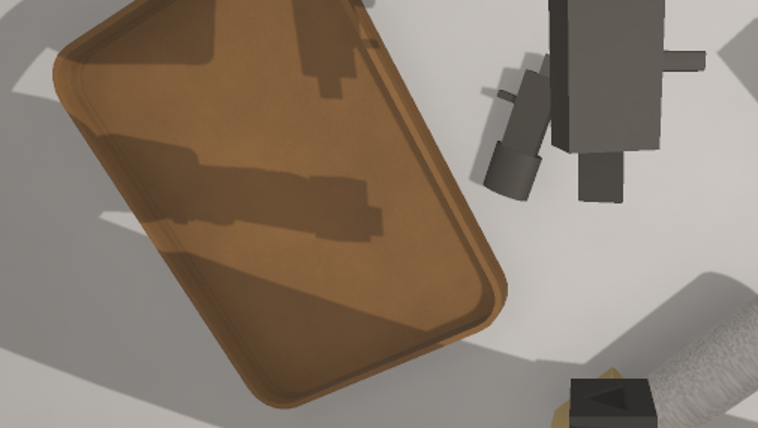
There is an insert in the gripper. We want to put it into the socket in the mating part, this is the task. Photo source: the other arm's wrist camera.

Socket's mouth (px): (611, 396)
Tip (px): (602, 199)
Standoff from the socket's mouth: 29.3 mm
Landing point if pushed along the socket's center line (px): (601, 387)
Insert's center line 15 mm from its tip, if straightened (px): (604, 91)

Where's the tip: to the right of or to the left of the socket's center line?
Left

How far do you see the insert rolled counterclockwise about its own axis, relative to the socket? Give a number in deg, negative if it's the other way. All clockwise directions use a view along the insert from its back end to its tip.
16

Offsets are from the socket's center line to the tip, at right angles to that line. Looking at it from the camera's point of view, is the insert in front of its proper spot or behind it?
behind

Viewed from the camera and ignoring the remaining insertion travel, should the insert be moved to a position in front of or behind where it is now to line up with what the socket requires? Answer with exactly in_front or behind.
in_front

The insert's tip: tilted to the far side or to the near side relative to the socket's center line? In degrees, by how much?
4 degrees to the far side

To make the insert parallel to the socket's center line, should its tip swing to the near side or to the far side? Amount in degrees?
4 degrees to the near side
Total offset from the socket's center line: 3.0 mm
